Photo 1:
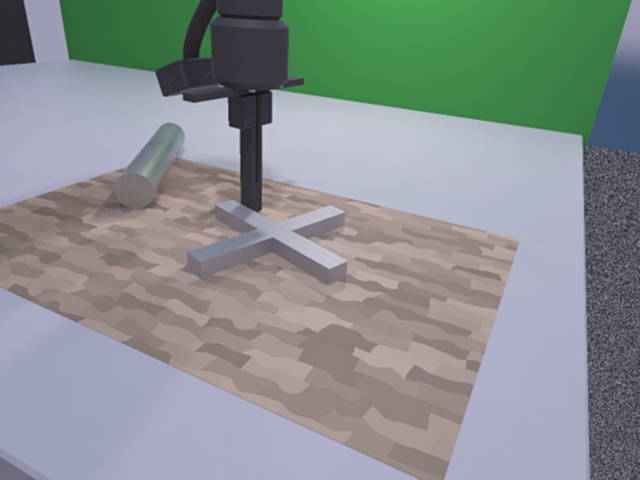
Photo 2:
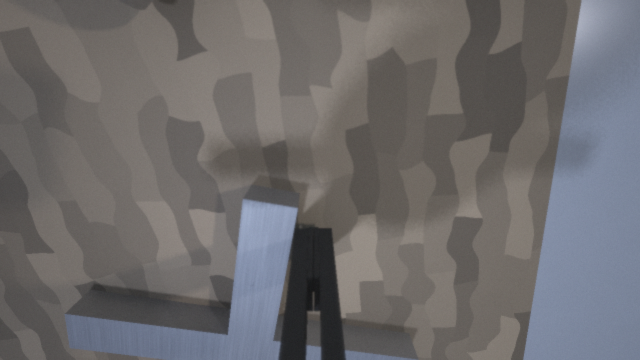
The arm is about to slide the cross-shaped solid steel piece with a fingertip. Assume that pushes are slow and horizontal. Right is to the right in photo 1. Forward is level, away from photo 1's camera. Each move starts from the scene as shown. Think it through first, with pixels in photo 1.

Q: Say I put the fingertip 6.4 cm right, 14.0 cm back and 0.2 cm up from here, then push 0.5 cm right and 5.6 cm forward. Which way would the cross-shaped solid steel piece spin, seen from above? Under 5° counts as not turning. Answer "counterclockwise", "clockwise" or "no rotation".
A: Center of mass: (274, 237)
Path: (323, 299) to (328, 258)
Looking along the push, its line passes 4.6 cm right of the center of mass.
Pushing on the right turns it counterclockwise.
Answer: counterclockwise

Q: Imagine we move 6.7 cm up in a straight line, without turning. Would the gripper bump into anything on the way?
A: Path of the gripper's tip: (251, 211) to (250, 138)
Height above the table: 0.6 cm to 7.2 cm
Nothing is in the way.
Answer: No

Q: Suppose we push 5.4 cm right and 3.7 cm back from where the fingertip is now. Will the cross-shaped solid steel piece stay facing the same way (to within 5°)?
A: Center of mass: (274, 237)
Path: (251, 211) to (310, 232)
Looking along the push, its line passes 2.9 cm left of the center of mass.
Pushing on the left turns it clockwise.
Answer: No

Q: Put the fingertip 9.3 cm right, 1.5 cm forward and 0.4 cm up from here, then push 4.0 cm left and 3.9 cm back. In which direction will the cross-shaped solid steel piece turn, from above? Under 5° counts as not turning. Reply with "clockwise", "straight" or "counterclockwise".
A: Center of mass: (274, 237)
Path: (353, 206) to (309, 221)
Looking along the push, its line passes 0.1 cm right of the center of mass.
That leaves almost no lever to turn it.
Answer: straight

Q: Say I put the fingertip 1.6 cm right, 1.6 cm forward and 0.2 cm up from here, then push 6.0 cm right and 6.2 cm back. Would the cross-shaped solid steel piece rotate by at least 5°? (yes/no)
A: Center of mass: (274, 237)
Path: (270, 203) to (337, 236)
Looking along the push, its line passes 4.0 cm left of the center of mass.
Pushing on the left turns it clockwise.
Answer: yes

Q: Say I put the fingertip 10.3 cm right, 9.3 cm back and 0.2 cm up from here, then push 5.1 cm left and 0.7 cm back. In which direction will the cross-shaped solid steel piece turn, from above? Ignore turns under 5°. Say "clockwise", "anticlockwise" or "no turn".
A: Center of mass: (274, 237)
Path: (375, 266) to (305, 268)
Looking along the push, its line passes 5.2 cm left of the center of mass.
Pushing on the left turns it clockwise.
Answer: clockwise

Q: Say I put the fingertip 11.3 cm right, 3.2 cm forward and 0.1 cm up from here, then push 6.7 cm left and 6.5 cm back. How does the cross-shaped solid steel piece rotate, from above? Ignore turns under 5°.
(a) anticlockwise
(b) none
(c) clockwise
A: Center of mass: (274, 237)
Path: (372, 203) to (300, 228)
Looking along the push, its line passes 0.1 cm left of the center of mass.
That leaves almost no lever to turn it.
Answer: b

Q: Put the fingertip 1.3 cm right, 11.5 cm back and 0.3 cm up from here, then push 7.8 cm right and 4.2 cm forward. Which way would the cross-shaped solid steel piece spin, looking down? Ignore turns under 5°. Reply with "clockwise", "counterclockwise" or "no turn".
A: Center of mass: (274, 237)
Path: (249, 274) to (358, 251)
Looking along the push, its line passes 5.0 cm right of the center of mass.
Pushing on the right turns it counterclockwise.
Answer: counterclockwise
